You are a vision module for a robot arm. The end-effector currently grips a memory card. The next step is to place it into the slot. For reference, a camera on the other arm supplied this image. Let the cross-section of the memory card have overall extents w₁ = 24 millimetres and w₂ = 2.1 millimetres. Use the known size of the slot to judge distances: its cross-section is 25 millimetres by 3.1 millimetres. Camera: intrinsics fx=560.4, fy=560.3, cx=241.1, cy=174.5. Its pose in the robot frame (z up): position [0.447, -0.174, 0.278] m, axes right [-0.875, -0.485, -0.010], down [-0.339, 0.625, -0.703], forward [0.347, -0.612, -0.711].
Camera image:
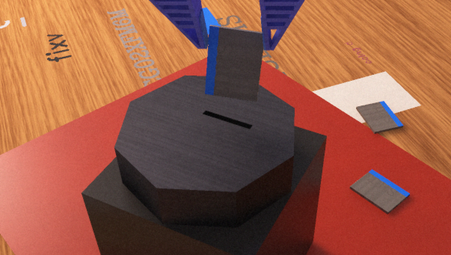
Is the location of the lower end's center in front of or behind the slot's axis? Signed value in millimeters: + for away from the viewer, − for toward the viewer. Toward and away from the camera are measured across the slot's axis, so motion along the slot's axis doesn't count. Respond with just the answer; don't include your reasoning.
3.4
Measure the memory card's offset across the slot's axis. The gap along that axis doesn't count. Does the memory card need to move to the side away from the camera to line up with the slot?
No
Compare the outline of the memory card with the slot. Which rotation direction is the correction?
Clockwise
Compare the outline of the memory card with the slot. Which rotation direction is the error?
Counterclockwise
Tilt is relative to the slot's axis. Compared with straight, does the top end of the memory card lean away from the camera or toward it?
away
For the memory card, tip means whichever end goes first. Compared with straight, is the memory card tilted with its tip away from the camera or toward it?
It's tilted with its tip toward the camera.
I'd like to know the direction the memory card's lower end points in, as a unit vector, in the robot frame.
[0.00, 0.23, -0.97]
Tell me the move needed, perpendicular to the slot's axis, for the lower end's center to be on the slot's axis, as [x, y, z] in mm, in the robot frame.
[0.0, 4.0, 0.0]
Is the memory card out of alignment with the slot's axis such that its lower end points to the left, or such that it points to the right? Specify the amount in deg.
Left, 6 degrees
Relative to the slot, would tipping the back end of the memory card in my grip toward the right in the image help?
No
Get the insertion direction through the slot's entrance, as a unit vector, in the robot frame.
[0.00, 0.00, -1.00]
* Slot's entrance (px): (227, 119)
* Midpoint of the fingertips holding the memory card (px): (236, 45)
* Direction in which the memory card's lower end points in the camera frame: [-0.10, 0.83, 0.55]
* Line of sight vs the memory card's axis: 64 degrees
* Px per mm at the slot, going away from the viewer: 1.4
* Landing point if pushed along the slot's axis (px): (231, 114)
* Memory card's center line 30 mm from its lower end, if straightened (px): (229, 39)
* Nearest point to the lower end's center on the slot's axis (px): (226, 101)
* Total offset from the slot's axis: 4.0 mm
